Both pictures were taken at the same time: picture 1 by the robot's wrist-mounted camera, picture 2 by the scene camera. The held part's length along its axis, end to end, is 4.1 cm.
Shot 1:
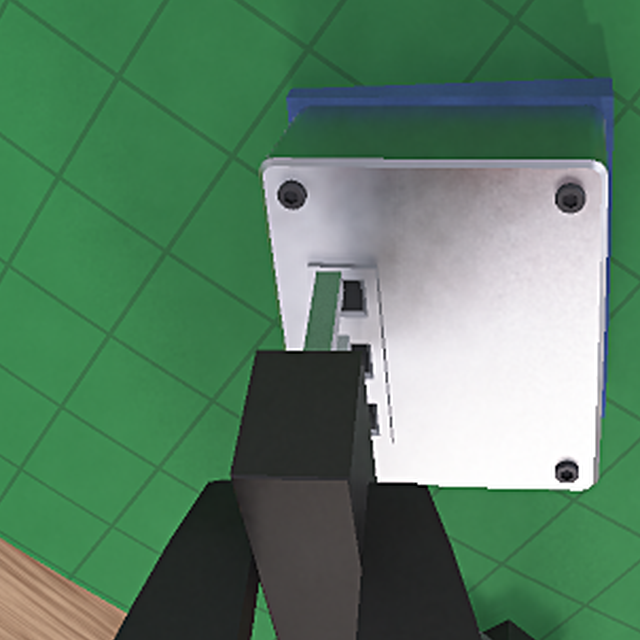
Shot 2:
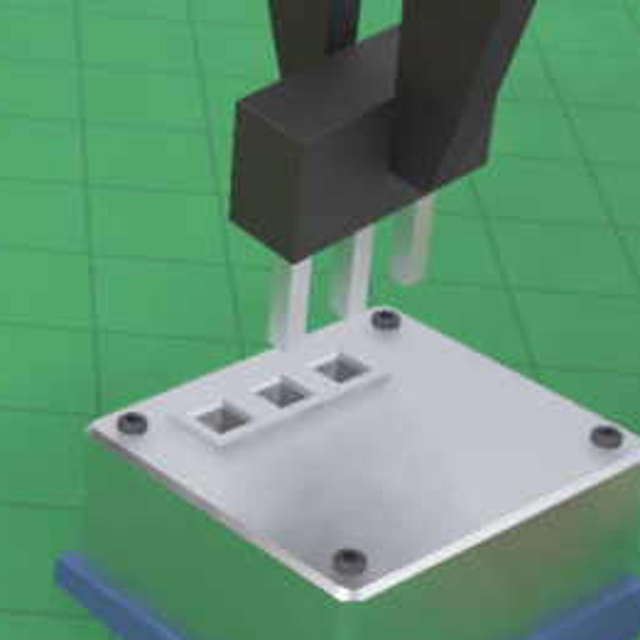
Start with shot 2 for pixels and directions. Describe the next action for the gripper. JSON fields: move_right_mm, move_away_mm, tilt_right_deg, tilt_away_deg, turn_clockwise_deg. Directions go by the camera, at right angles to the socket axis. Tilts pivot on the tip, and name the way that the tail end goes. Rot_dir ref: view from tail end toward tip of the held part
{"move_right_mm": -8.0, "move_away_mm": -7.3, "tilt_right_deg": 1, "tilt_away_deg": 11, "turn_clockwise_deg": -2}
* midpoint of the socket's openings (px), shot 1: (351, 360)
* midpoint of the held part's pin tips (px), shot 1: (337, 343)
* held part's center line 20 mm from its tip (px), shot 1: (325, 443)
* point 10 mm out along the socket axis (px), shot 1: (337, 397)
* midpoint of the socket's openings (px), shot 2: (281, 391)
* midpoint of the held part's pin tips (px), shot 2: (347, 309)
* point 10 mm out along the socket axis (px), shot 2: (287, 331)
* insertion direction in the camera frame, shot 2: [-0.01, 0.88, 0.47]
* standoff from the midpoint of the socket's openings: 10.8 mm
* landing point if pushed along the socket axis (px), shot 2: (339, 373)
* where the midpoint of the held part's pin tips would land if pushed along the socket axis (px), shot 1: (352, 305)
